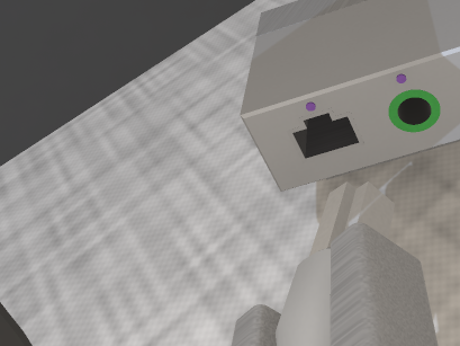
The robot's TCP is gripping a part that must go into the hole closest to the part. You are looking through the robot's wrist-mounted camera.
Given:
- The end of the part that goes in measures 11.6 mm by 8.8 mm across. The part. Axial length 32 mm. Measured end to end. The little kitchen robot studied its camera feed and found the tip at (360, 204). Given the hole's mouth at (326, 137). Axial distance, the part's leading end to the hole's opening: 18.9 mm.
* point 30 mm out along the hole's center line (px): (323, 257)
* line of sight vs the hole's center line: 40°
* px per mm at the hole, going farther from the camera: 3.8
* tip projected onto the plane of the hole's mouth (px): (357, 136)

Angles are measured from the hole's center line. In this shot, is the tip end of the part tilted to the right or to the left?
It's tilted to the right.

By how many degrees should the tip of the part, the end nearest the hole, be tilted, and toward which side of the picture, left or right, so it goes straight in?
14° to the left

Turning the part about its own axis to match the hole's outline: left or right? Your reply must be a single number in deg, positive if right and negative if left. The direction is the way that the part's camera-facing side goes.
28

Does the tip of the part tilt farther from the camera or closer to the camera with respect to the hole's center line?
closer

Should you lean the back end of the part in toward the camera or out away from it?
toward

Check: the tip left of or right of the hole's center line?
right

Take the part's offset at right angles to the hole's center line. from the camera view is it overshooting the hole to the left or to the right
to the right
